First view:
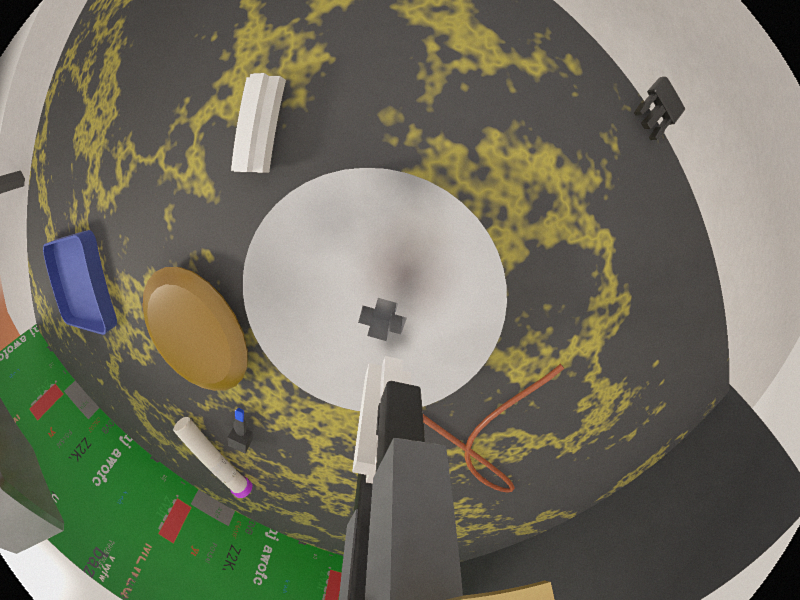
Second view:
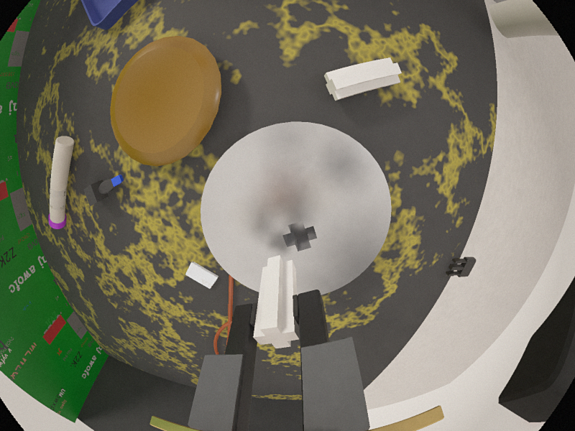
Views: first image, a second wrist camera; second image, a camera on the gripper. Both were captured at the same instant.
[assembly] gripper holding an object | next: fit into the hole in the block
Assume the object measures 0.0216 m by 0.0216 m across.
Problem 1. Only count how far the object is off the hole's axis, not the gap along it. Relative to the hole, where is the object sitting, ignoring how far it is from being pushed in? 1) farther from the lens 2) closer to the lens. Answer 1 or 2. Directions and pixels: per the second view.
1
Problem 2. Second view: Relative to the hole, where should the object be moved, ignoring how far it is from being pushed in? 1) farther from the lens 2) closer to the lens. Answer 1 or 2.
2
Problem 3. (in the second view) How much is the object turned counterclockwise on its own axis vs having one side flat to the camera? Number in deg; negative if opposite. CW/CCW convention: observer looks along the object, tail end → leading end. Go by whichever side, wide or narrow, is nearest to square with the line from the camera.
21
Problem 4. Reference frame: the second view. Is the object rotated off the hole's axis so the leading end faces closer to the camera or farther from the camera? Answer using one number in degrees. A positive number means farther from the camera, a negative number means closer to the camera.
-3
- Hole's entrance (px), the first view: (382, 320)
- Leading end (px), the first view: (387, 373)
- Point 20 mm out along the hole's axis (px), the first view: (378, 340)
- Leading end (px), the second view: (279, 268)
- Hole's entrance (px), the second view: (300, 236)
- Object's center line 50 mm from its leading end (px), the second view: (276, 328)
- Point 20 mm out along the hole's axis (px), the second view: (301, 251)
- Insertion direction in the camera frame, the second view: [0.02, -0.40, 0.91]
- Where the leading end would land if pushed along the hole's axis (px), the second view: (279, 254)
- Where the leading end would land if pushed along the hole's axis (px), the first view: (390, 353)
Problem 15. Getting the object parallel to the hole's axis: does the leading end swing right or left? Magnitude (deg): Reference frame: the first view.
Right, 3°
